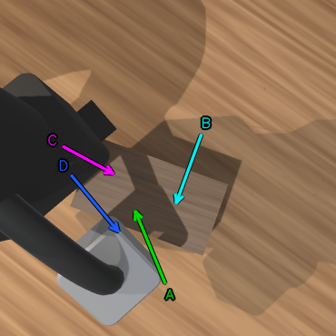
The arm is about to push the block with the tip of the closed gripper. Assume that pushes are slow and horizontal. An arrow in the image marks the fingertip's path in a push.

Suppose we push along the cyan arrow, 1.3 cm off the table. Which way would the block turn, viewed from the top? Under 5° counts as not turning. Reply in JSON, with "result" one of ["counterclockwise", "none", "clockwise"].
{"result": "clockwise"}
